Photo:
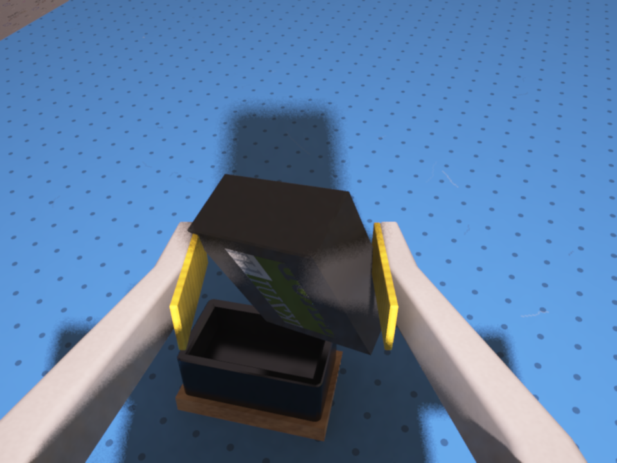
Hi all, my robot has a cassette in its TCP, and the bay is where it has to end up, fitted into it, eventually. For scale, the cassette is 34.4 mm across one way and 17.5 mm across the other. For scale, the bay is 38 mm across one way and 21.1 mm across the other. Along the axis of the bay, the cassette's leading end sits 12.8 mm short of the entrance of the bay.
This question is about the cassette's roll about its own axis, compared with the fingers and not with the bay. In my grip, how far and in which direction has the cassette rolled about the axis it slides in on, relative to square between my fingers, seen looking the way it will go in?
27° clockwise

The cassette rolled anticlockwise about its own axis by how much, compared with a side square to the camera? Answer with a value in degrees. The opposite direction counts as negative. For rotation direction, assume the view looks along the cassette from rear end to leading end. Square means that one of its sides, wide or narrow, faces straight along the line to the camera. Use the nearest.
36

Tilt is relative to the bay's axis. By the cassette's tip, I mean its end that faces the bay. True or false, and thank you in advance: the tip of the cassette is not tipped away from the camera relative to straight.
False

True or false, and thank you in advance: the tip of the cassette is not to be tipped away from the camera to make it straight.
True

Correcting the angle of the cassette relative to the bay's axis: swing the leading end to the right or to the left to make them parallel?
left

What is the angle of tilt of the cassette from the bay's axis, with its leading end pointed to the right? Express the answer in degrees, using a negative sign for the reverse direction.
20

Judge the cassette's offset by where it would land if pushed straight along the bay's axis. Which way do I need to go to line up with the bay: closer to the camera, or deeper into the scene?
Deeper into the scene.

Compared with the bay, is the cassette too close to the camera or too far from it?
Too close

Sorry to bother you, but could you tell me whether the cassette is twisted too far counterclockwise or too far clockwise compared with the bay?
Clockwise

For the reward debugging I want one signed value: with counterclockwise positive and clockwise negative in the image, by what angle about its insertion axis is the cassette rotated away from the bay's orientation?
-17°
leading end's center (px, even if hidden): (328, 311)
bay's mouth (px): (260, 338)
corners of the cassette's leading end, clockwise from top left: (293, 274), (392, 300), (370, 354), (268, 320)
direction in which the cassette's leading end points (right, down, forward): [0.34, 0.57, 0.74]
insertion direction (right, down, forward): [0.00, 0.80, 0.59]
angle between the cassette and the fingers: 75°
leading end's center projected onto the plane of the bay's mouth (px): (327, 341)
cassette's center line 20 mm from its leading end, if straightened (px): (330, 256)
